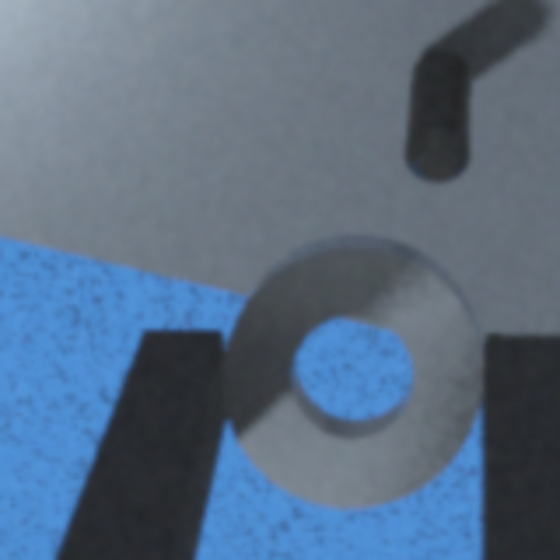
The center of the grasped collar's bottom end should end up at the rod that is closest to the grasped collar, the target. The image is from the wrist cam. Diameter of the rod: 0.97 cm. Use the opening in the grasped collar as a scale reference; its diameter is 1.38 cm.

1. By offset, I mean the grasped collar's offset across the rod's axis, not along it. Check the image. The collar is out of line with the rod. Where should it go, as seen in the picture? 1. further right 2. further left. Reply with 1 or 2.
1

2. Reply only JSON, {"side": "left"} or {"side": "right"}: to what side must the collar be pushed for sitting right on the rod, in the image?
{"side": "right"}

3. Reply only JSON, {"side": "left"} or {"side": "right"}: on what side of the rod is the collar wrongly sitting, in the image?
{"side": "left"}

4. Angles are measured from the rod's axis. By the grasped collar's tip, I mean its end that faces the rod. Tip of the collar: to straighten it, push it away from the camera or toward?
Toward

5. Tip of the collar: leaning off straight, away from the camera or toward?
Away
